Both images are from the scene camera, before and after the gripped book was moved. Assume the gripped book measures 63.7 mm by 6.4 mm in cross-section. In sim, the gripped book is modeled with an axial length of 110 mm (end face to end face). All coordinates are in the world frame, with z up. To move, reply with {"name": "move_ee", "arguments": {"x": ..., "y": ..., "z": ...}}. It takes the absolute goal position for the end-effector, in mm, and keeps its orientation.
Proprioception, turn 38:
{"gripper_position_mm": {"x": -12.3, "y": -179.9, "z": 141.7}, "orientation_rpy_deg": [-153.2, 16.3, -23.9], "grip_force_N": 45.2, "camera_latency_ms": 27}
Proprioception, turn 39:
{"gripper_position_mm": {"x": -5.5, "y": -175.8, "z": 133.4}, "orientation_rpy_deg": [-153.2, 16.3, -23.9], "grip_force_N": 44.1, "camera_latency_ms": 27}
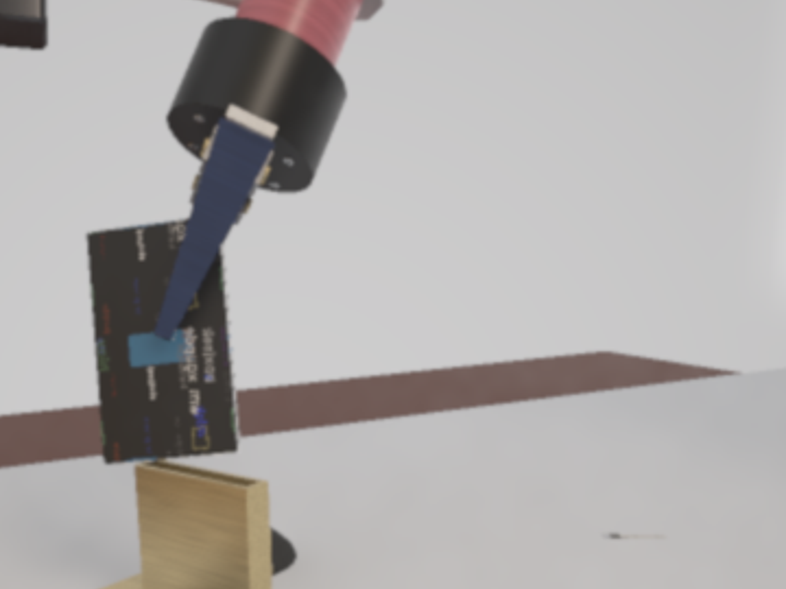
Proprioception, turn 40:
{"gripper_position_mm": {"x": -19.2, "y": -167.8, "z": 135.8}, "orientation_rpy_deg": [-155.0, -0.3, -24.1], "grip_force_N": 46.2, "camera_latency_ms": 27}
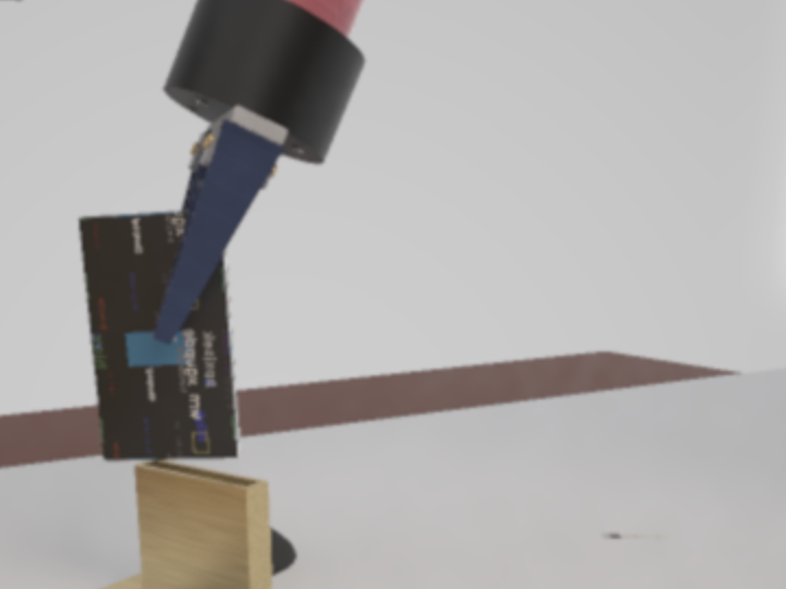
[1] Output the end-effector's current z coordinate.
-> 135.8
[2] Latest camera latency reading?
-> 27 ms
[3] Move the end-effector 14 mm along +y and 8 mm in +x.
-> {"name": "move_ee", "arguments": {"x": -11.2, "y": -153.8, "z": 135.8}}
